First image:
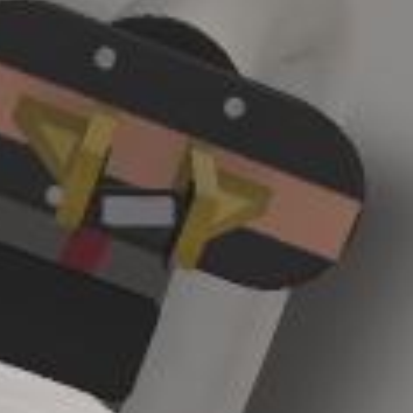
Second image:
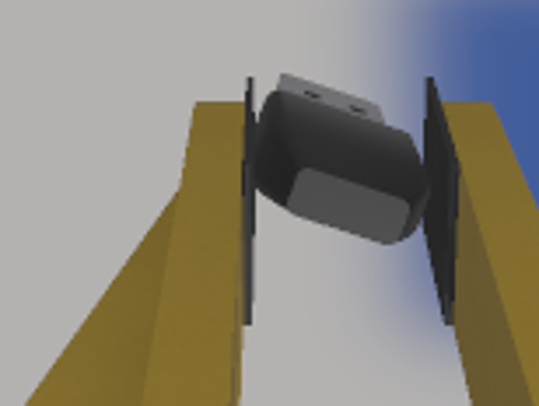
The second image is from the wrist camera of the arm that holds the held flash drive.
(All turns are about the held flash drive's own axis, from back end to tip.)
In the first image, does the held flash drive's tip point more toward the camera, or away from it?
toward
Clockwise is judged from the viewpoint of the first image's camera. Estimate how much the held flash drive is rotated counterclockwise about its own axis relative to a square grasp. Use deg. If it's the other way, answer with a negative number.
19.6
